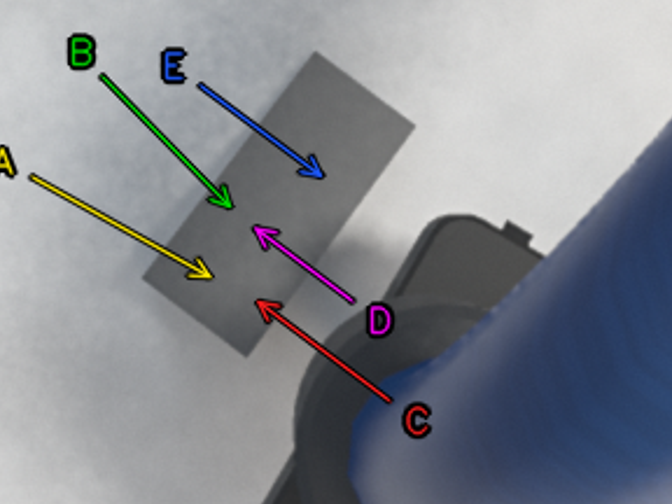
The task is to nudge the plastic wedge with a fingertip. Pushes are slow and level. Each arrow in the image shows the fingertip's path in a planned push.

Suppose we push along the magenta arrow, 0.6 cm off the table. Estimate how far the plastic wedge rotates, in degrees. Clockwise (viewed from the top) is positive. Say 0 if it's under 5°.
0
